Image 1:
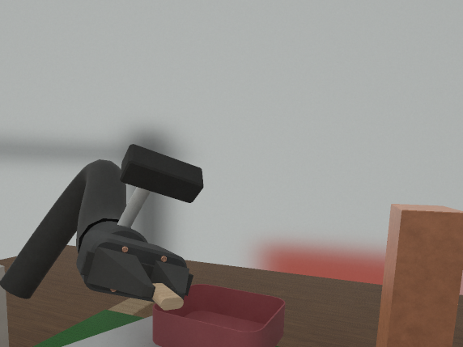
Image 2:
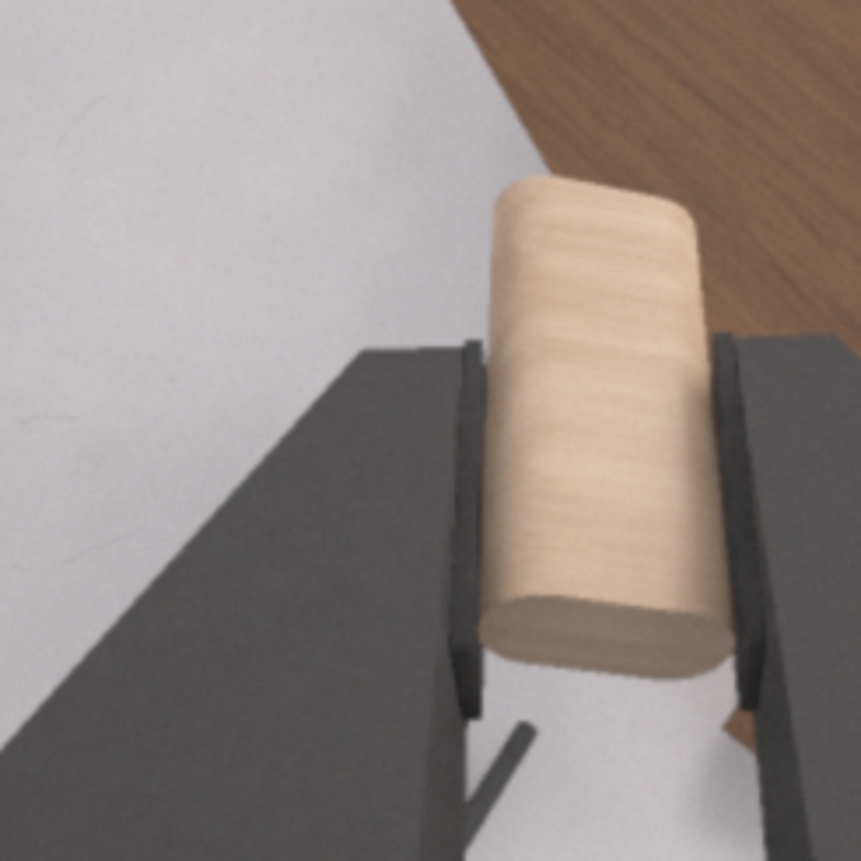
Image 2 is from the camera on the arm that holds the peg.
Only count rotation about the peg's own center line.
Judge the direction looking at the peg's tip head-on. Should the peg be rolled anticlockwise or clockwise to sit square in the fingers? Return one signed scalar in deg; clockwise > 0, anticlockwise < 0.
17

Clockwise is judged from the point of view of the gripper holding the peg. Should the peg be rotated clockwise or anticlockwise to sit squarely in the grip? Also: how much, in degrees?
17 degrees anticlockwise

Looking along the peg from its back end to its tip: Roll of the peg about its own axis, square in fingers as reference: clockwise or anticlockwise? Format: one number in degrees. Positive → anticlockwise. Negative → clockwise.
-17
